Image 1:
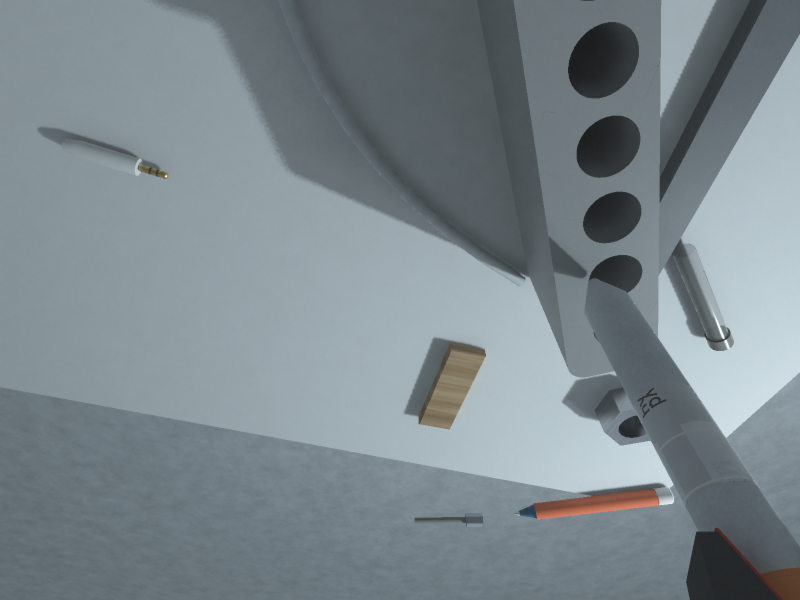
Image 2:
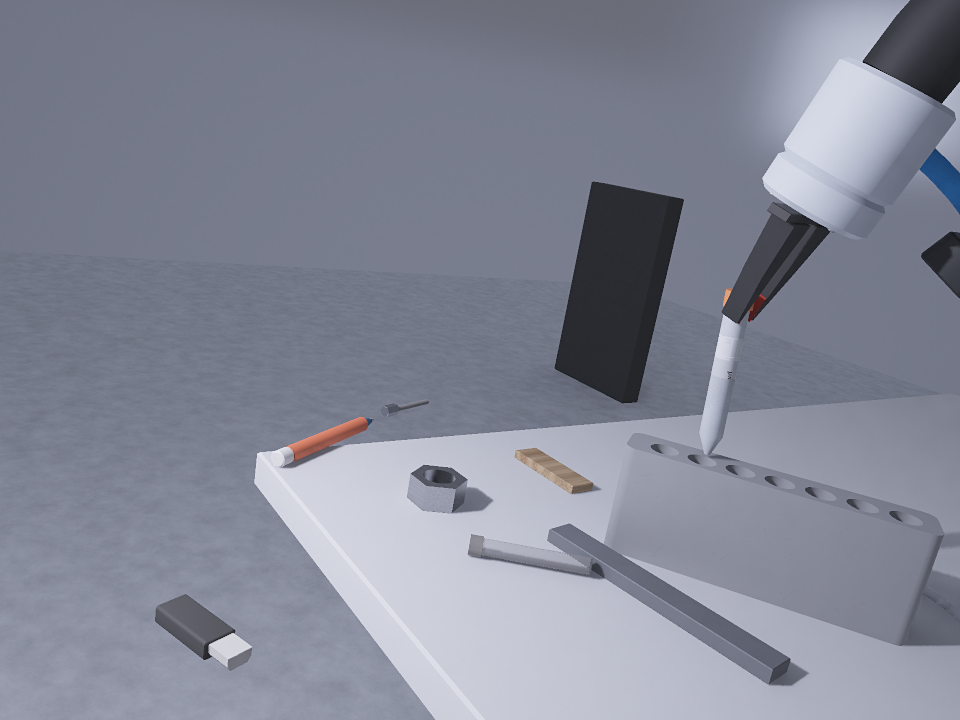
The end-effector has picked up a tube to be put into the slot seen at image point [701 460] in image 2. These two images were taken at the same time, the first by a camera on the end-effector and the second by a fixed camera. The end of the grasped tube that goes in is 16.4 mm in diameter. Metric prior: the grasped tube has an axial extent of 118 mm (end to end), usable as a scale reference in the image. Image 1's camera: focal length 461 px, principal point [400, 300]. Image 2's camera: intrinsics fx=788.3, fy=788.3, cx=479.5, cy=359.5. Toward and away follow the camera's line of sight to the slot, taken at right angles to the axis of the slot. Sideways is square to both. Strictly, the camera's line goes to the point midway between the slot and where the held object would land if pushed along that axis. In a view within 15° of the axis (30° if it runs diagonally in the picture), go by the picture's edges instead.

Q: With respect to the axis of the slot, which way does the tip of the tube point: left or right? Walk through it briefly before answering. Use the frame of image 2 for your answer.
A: Tip at [707, 453]
50 mm back along its center line: [720, 387]
If it were straight, that would be at [724, 387]
The difference has a component of 3.4 px left
At about 1.5 px/mm, that's 3.4 / 1.5 = 2.3 mm
Its rear end leans asin(2.3 / 50) = 3° that way, so its tip points right
Final answer: Right
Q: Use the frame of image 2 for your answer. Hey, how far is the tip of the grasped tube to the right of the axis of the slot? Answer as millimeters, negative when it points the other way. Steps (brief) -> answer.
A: Tip at [707, 453], slot at [701, 460]
Gap along the axis ≈ 2.5 mm
Pushed straight in, it lands at [706, 457]
Its miss has a component of 3.3 px right
Scale that way ≈ 1.48 px/mm
Offset = 3.3 / 1.48 = 2.2 mm
Final answer: +2.2
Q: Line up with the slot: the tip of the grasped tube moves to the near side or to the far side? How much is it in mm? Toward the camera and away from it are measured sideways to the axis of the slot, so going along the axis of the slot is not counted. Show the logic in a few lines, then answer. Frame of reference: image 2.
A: Image 2: tip at [707, 453], slot at [701, 460]
Image 1: tip at [593, 282], slot at [615, 277]
Let g be the gap along the axis, d the offset away from image 2's camera, and s the offset to the right in image 2
s ≈ 2.2 mm
In image 2 it looks 5.3 mm out along the axis: 0.95 g + 0.32 d = 5.3
In image 1 it looks -7.6 mm across the axis (right is positive): -0.93 d + 0.37 s = -7.6
Solving: g = 2.5 mm, d = 9.0 mm
Final answer: Near side, 9.0 mm
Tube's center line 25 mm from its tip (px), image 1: [618, 325]
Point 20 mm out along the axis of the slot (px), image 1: [636, 308]
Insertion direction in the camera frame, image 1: [0.00, -0.58, 0.81]
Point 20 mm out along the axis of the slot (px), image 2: [708, 433]
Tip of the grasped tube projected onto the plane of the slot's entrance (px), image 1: [591, 279]
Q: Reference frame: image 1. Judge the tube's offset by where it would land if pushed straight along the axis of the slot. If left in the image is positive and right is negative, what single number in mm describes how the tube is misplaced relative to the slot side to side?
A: +7.7 mm
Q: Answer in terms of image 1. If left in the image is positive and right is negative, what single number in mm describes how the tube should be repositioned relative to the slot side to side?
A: -7.7 mm
